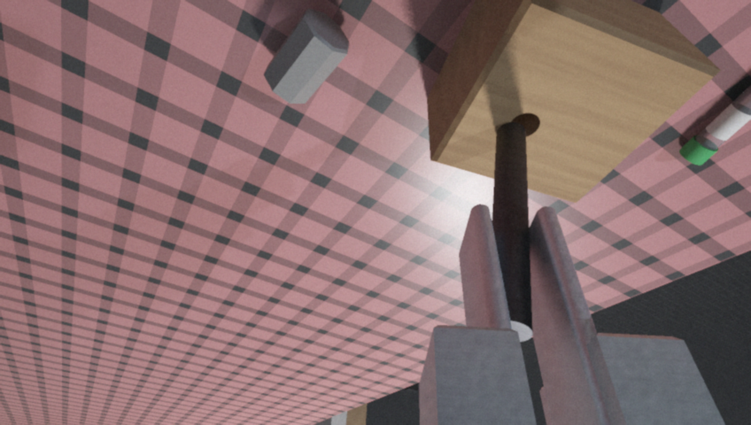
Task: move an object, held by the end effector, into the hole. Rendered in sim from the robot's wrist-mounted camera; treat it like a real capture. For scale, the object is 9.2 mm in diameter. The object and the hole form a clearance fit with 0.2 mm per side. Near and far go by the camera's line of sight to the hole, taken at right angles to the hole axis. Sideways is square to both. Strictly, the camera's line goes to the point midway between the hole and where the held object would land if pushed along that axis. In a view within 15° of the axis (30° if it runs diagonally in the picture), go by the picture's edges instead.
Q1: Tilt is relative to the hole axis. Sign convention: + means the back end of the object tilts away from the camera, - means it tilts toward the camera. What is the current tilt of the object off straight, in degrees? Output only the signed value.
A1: -6
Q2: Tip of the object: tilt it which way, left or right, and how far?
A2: 9° to the left
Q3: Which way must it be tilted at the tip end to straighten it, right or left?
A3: left
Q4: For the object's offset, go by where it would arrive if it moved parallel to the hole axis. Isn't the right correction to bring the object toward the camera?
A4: Yes
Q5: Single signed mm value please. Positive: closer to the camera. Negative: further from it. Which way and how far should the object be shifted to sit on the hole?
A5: 1
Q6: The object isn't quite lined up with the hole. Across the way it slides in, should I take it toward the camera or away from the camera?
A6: toward
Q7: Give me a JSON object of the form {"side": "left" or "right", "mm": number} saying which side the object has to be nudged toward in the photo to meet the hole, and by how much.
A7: {"side": "right", "mm": 5}
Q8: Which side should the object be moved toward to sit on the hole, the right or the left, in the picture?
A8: right
